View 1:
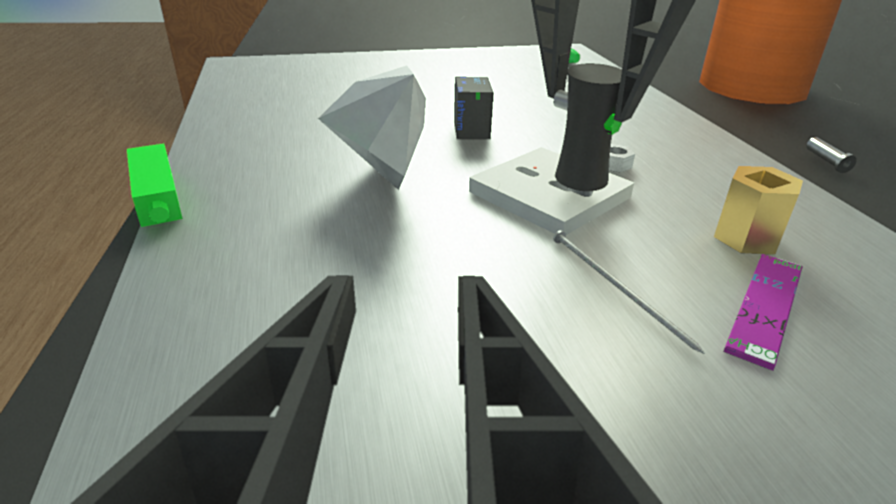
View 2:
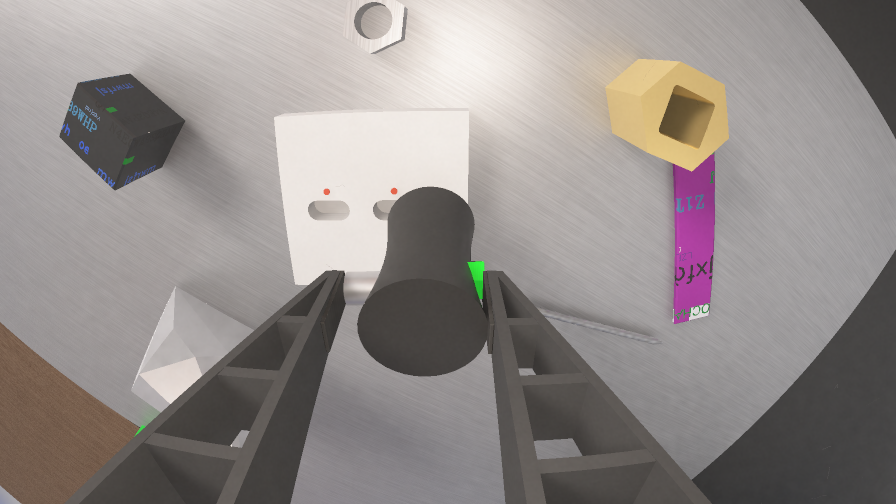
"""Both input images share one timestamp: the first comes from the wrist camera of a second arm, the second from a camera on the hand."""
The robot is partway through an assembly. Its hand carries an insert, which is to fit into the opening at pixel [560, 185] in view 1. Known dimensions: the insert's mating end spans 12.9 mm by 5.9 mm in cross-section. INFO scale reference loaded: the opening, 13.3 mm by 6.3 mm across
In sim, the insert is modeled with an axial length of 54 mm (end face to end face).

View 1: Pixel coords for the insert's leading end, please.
(579, 191)

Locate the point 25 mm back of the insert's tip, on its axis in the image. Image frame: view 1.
(587, 140)

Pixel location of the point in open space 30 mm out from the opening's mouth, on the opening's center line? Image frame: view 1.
(569, 124)

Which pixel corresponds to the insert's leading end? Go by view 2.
(431, 216)

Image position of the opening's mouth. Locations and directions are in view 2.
(395, 210)

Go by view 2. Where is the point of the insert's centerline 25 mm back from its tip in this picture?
(428, 256)

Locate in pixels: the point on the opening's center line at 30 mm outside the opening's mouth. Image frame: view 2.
(378, 252)

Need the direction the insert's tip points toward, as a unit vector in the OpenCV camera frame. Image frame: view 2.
[0.00, -0.46, 0.89]

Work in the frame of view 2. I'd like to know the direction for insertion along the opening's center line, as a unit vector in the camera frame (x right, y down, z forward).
[0.03, -0.41, 0.91]

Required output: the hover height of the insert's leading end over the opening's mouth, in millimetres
1.8

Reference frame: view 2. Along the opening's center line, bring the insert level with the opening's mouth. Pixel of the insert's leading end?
(432, 214)

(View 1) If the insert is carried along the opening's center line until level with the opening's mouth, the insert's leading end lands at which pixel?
(578, 194)

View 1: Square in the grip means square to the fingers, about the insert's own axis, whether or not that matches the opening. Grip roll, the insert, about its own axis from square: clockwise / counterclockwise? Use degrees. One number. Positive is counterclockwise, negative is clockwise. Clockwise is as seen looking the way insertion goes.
+2

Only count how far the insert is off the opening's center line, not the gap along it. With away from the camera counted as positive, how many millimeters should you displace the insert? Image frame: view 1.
6.8 mm

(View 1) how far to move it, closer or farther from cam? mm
farther, 6.8 mm

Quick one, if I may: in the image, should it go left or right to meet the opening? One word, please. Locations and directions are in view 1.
left

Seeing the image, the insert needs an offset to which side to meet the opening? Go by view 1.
The left

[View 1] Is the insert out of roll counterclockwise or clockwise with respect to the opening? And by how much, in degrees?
2° counterclockwise

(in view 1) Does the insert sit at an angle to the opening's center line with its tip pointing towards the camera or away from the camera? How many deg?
3° away

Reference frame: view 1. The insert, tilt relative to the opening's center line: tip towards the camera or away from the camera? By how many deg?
3° away
